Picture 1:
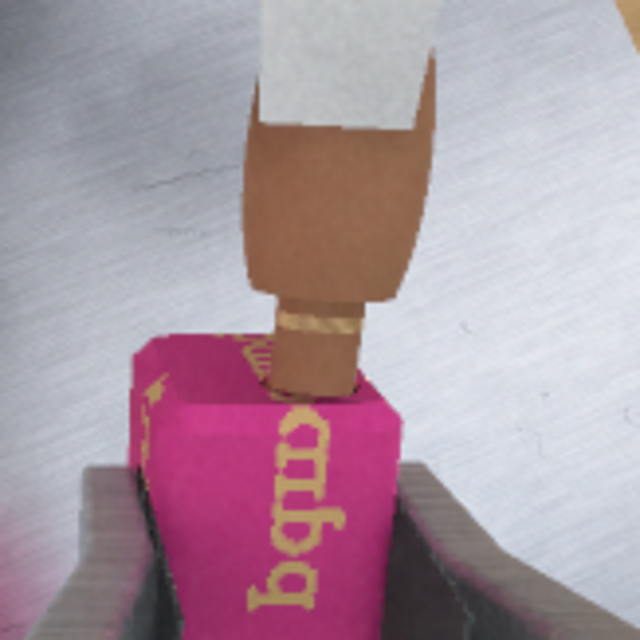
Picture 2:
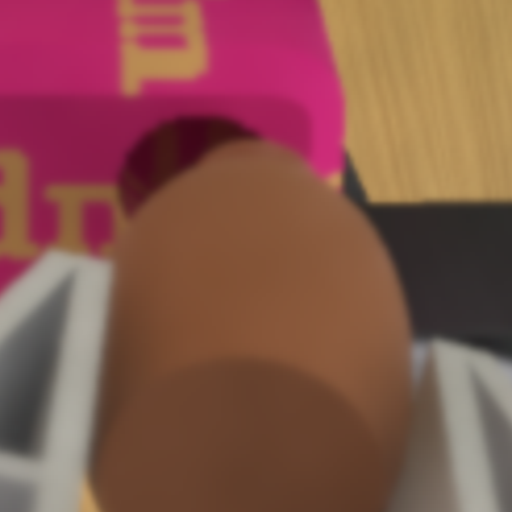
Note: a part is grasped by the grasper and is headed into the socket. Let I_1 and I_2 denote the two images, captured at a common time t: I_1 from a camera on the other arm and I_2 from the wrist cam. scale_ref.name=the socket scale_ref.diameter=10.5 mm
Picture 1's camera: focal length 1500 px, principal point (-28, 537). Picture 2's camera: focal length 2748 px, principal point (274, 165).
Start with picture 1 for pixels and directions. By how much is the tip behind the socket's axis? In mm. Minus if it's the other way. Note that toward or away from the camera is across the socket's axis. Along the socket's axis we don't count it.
-4
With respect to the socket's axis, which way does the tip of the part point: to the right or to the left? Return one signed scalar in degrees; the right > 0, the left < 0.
-2
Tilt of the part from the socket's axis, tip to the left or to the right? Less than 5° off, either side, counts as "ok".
ok
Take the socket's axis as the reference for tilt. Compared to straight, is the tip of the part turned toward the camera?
Yes
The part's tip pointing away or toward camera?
toward
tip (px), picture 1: (311, 387)
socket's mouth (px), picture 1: (309, 384)
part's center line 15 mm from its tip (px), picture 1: (327, 247)
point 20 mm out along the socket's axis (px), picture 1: (324, 200)
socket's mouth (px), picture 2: (199, 189)
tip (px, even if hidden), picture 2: (253, 202)
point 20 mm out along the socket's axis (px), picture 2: (220, 342)
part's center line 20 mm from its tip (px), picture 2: (247, 340)
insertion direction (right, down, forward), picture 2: [-0.09, -0.44, 0.89]
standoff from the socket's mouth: 1 mm
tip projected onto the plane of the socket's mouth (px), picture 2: (252, 198)
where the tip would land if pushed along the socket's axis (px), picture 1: (310, 393)
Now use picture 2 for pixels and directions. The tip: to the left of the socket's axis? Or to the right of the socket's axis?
right
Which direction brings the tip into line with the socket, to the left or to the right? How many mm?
3 mm left
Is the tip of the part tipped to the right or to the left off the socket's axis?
right
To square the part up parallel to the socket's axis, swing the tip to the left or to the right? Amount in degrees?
5° left
